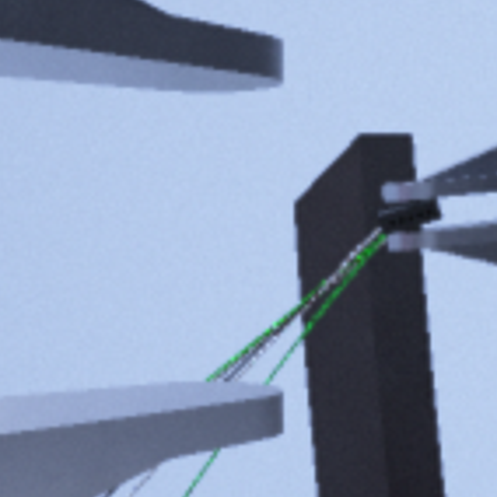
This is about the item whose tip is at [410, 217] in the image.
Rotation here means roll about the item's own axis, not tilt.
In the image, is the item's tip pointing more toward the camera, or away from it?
Toward
